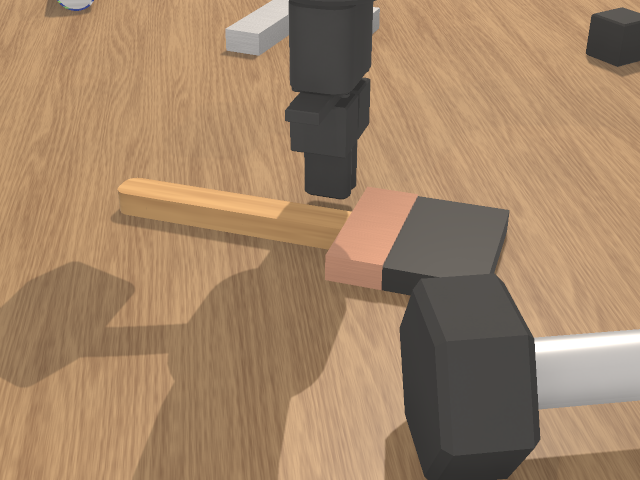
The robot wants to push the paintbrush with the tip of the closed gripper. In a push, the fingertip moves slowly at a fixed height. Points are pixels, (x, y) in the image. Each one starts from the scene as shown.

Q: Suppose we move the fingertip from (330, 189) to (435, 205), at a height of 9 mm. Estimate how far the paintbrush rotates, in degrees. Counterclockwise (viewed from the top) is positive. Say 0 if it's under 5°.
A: -27

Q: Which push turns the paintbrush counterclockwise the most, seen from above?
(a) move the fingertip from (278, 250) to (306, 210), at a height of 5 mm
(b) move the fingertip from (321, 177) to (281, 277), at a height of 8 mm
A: (b)

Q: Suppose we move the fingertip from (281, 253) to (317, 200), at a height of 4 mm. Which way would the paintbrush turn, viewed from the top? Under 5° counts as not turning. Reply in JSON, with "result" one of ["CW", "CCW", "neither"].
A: {"result": "CW"}
